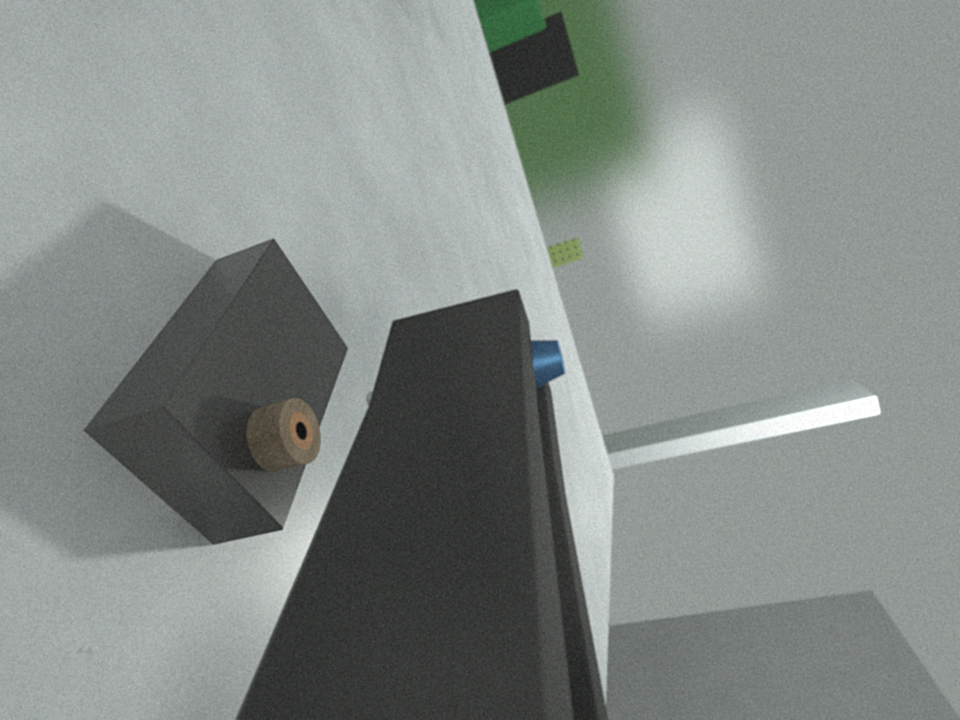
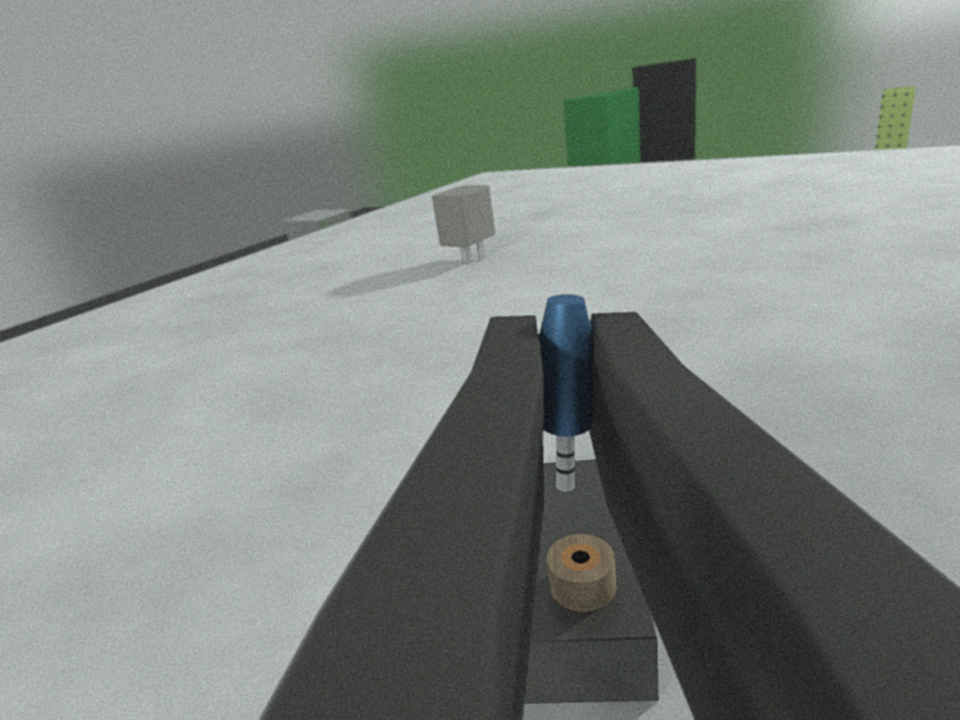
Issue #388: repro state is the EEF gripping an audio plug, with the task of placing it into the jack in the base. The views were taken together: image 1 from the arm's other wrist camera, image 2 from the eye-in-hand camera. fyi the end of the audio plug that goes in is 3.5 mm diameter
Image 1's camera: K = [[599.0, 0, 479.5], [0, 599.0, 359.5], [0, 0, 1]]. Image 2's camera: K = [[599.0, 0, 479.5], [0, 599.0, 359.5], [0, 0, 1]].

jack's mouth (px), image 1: (301, 430)
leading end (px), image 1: (369, 401)
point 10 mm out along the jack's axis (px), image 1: (344, 419)
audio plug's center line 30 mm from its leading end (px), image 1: (520, 366)
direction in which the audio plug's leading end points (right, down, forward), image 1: [-0.95, 0.22, 0.20]
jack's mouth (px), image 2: (580, 557)
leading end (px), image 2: (565, 488)
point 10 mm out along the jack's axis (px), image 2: (577, 517)
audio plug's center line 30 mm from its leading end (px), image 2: (565, 341)
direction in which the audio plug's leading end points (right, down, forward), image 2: [0.05, 0.92, 0.38]
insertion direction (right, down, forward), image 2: [0.14, 0.90, 0.41]
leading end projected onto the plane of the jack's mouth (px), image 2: (571, 552)
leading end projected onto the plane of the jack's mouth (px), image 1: (298, 420)
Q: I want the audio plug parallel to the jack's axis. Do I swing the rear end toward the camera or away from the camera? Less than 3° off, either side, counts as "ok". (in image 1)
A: toward
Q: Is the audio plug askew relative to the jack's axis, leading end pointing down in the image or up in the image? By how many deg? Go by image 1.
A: up, 2°
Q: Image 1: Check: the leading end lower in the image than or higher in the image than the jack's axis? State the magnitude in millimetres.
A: higher, 2.2 mm
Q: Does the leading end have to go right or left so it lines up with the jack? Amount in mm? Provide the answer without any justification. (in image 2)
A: right, 1.7 mm
